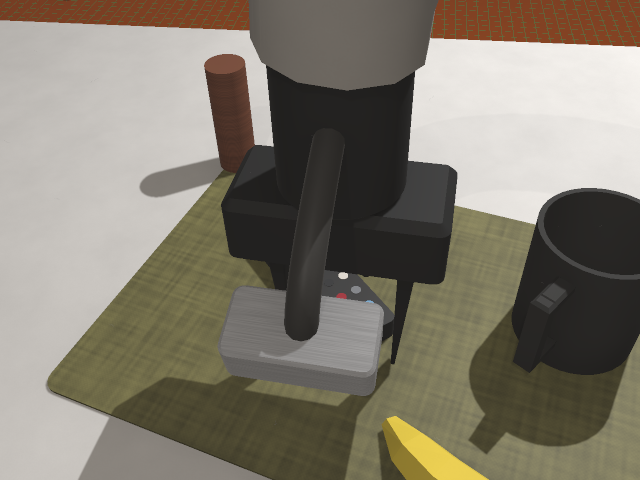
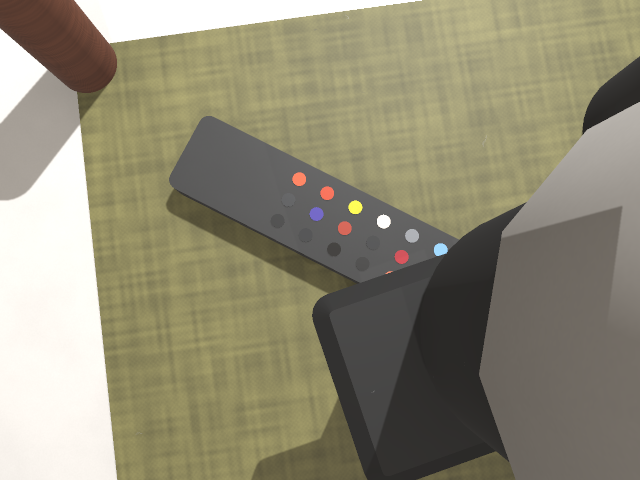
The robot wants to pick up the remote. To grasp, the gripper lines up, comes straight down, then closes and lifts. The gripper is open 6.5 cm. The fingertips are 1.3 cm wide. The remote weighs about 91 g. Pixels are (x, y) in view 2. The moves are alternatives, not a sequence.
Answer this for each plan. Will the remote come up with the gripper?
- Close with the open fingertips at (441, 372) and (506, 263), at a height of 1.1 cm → No
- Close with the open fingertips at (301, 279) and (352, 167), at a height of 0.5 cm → Yes
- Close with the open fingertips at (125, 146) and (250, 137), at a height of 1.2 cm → No
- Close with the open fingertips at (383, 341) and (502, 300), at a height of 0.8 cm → No
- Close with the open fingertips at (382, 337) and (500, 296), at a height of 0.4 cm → No
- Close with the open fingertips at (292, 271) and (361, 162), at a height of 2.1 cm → No
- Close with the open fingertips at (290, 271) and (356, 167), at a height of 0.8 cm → Yes
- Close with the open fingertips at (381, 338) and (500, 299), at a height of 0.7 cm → No
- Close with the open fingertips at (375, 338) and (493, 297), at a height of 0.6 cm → No
